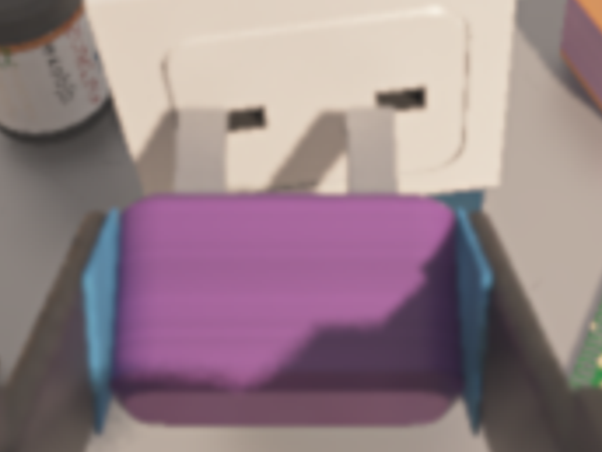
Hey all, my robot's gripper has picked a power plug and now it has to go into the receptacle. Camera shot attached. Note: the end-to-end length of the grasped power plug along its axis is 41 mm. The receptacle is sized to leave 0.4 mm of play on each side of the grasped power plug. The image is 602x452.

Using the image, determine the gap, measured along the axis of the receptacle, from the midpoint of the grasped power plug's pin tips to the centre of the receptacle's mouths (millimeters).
3.7 mm

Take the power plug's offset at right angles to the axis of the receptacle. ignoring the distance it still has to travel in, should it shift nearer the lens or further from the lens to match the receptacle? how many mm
further from the lens, 4.2 mm

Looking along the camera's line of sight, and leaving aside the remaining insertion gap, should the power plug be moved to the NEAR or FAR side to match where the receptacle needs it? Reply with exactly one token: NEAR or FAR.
FAR

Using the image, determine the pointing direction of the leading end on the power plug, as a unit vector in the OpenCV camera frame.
[0.00, -0.92, 0.39]

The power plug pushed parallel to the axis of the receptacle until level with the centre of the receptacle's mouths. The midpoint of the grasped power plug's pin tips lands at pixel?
[284, 93]

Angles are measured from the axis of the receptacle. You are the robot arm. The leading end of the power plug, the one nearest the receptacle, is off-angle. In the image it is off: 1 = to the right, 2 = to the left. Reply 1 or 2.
1

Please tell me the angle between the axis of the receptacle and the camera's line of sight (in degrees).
48°

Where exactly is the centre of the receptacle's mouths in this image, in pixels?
[320, 110]

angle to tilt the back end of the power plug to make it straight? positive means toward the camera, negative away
+10°

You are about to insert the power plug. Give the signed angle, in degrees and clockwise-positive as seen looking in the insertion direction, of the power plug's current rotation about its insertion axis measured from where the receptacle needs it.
+5°

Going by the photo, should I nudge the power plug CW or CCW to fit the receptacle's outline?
Nudge it 5° CCW.

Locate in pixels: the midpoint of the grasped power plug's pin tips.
[286, 113]
